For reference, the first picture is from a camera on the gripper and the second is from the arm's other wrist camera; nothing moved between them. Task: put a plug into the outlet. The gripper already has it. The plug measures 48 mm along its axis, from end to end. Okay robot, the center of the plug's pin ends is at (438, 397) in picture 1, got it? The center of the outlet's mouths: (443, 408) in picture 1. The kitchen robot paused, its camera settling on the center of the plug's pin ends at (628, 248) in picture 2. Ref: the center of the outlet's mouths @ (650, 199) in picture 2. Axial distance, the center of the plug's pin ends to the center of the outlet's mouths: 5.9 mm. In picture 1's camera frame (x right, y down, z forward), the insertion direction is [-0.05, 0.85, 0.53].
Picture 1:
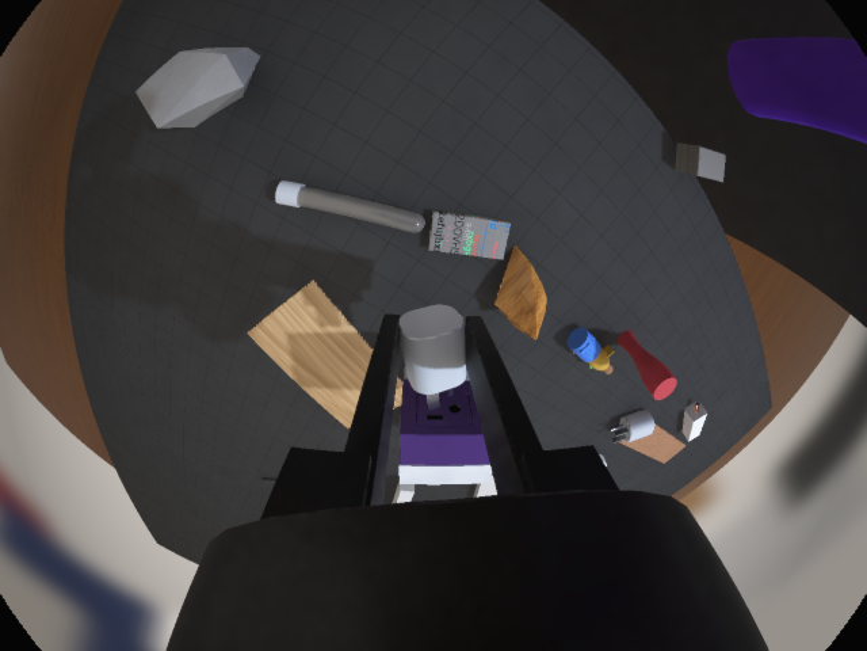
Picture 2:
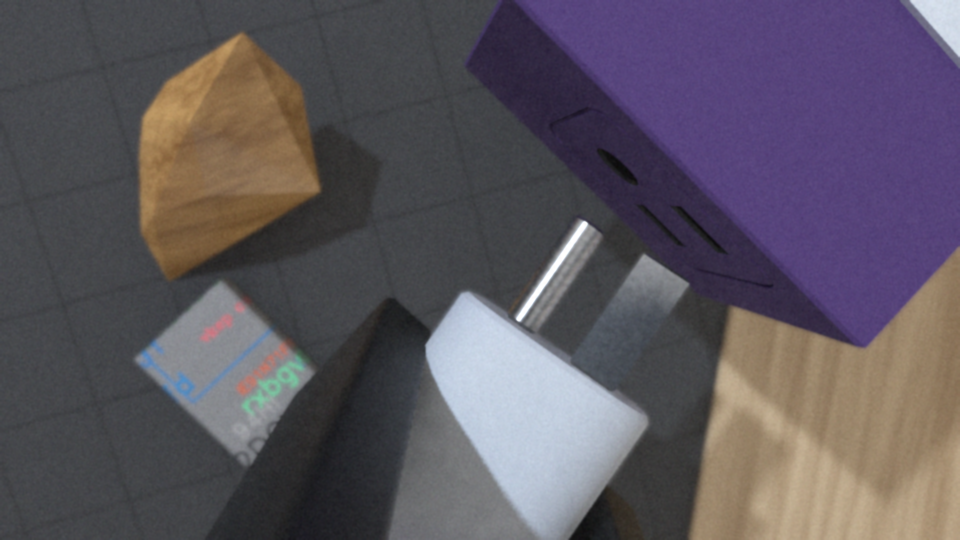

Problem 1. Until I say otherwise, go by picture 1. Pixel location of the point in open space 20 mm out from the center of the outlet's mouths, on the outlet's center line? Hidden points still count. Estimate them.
(446, 380)
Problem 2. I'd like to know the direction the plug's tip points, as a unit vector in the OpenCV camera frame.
[0.09, 0.84, 0.53]
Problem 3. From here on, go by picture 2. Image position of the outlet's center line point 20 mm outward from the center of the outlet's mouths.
(541, 317)
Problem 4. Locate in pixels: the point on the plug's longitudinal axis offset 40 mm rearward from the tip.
(451, 504)
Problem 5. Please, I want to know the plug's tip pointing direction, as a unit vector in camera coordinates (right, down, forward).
[0.57, -0.82, -0.01]
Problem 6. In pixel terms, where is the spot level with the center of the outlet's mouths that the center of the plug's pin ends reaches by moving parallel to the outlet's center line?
(659, 215)
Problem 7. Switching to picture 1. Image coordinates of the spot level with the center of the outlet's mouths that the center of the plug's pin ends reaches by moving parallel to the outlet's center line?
(438, 405)
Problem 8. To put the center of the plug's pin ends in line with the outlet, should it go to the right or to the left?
Right
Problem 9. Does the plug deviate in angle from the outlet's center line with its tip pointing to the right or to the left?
Right
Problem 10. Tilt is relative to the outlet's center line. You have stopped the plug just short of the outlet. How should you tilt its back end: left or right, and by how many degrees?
Right, 8°
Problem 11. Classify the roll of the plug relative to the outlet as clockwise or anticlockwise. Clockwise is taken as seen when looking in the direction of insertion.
Anticlockwise
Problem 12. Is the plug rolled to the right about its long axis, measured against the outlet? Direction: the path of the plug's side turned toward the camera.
Yes
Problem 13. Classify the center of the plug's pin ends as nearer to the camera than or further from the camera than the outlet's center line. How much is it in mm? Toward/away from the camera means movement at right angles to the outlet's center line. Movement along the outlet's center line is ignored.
Further, 2 mm
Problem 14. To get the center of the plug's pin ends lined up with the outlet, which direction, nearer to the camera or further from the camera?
Nearer
